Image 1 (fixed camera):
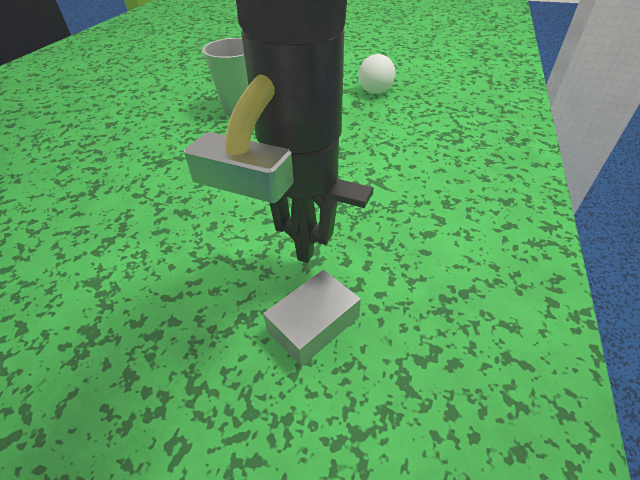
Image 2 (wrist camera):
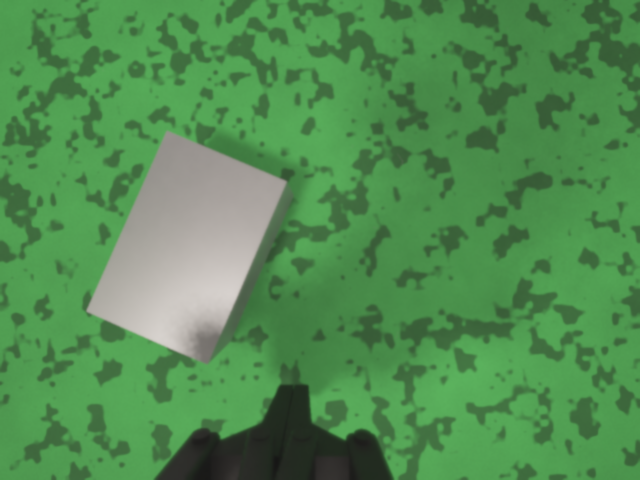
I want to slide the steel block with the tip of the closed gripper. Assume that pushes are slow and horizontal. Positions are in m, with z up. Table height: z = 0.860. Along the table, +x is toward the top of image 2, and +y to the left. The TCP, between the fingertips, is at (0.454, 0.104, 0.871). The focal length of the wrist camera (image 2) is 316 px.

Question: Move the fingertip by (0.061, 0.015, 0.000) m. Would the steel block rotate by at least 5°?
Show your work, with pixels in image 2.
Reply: The push goes from (293, 402) to (253, 232).
In image 2, it goes mostly up.
The center of mass is at (202, 246).
The push's line passes right of the center of mass.
Pushing up, right of the center of mass, turns it counterclockwise.
Answer: Yes
